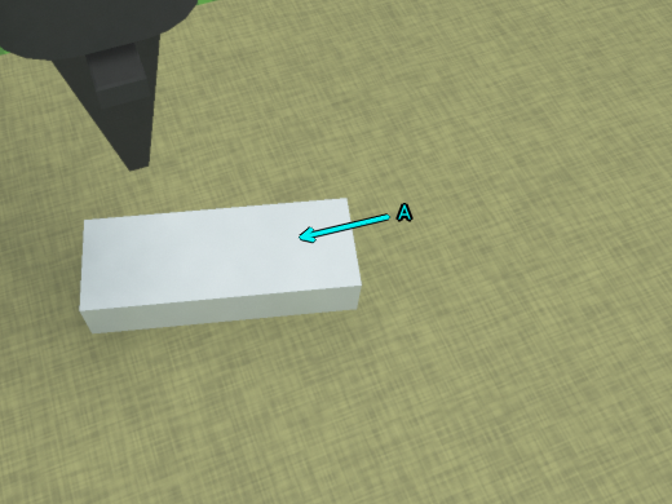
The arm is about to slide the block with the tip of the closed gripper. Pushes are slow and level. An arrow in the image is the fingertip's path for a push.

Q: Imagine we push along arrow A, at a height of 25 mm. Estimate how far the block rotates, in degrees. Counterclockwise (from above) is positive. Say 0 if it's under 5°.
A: 0
